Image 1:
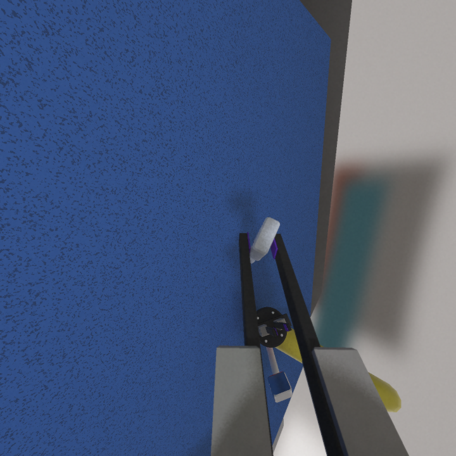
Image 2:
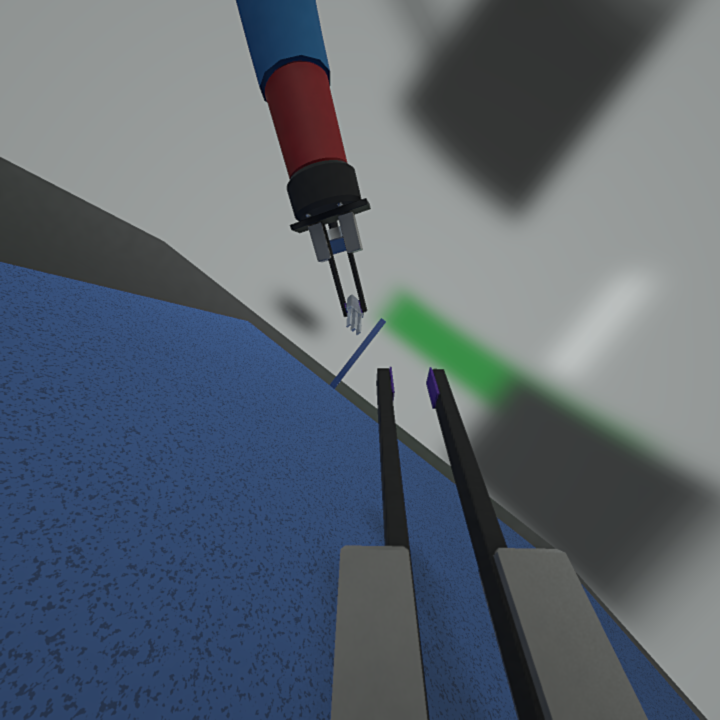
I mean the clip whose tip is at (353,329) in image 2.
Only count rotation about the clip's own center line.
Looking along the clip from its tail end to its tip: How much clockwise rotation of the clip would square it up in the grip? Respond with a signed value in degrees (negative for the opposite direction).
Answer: -27
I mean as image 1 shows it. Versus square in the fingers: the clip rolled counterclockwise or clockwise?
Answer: Clockwise
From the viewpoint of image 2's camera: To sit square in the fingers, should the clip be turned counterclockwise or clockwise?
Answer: Clockwise
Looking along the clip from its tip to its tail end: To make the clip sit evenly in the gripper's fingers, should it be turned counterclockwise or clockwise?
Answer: Clockwise
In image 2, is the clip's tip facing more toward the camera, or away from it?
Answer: Toward
